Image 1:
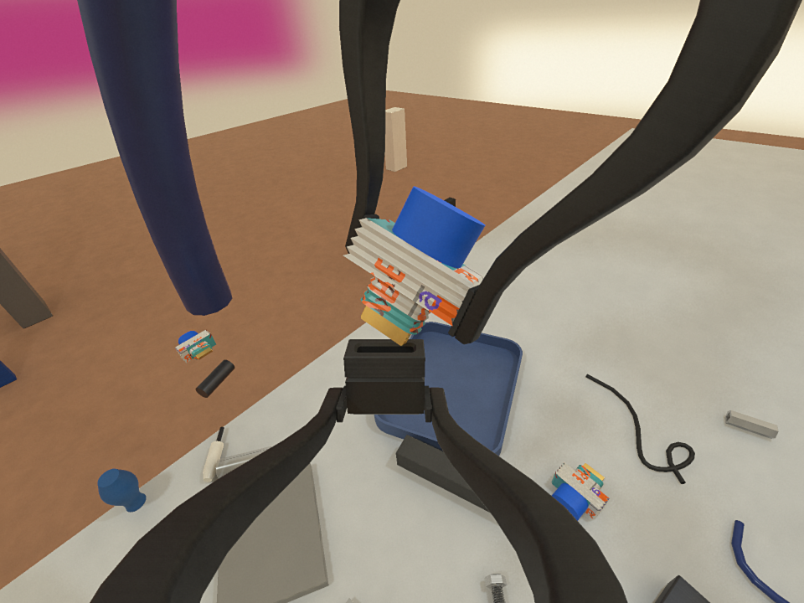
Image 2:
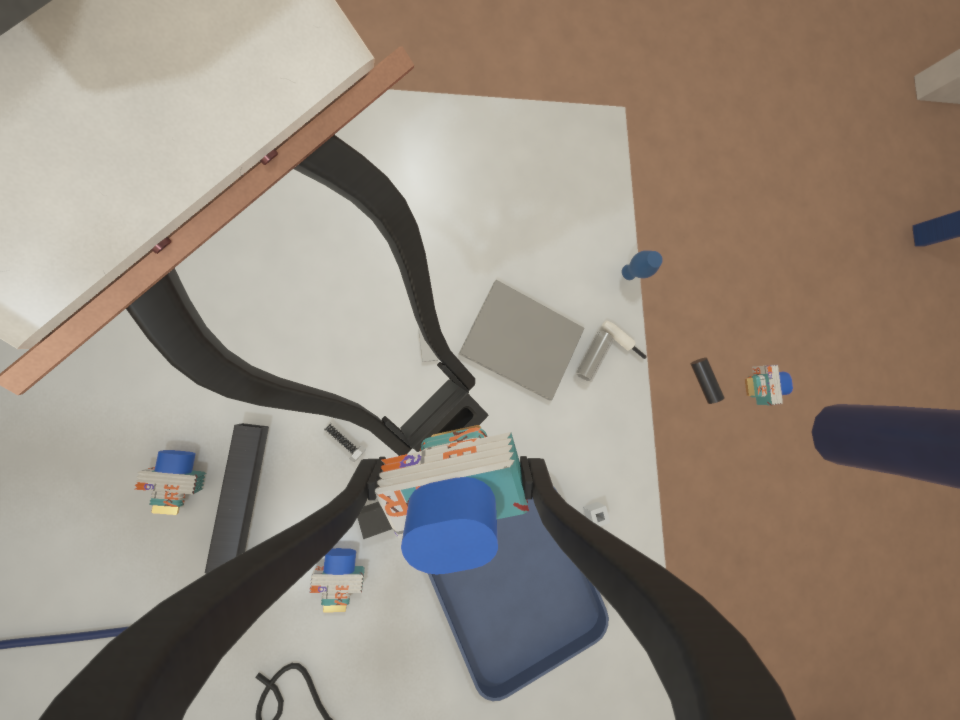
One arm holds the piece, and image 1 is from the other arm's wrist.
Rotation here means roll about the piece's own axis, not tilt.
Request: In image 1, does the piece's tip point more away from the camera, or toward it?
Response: Away

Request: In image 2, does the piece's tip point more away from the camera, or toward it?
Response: Away

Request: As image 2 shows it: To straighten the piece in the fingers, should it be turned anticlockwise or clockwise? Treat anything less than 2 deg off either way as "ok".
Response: Clockwise
